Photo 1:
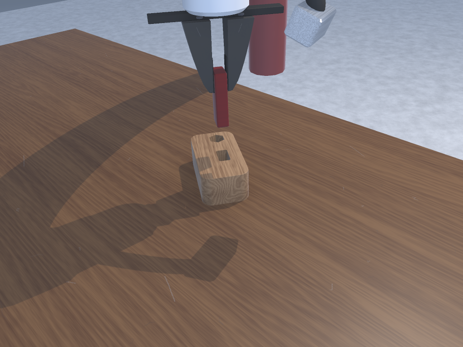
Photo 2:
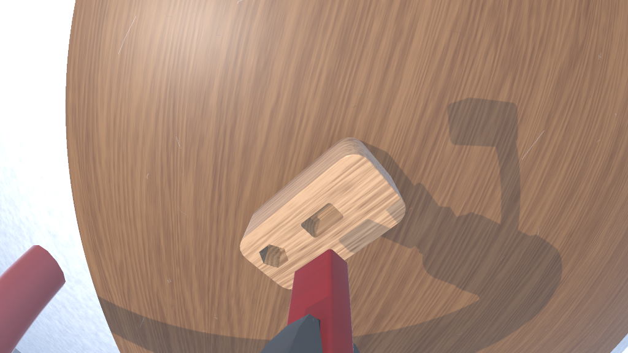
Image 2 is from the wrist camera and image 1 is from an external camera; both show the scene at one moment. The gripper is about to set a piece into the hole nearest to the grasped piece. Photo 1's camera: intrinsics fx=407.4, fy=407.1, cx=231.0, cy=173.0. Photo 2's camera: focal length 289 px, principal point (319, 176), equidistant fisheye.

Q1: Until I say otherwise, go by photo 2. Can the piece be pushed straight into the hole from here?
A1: Yes. It's lined up and straight, so guide it straight in.
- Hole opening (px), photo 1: (223, 155)
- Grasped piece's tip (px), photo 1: (221, 123)
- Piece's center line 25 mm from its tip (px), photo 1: (220, 99)
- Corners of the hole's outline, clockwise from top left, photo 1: (215, 151), (226, 149), (230, 159), (219, 161)
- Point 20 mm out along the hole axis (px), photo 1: (222, 138)
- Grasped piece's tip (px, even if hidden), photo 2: (320, 267)
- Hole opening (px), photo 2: (322, 221)
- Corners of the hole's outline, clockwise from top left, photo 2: (299, 224), (329, 201), (344, 217), (314, 238)
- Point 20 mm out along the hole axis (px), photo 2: (321, 243)
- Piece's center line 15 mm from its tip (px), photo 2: (319, 293)
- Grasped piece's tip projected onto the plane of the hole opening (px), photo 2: (322, 220)
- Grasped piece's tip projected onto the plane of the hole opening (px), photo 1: (223, 155)
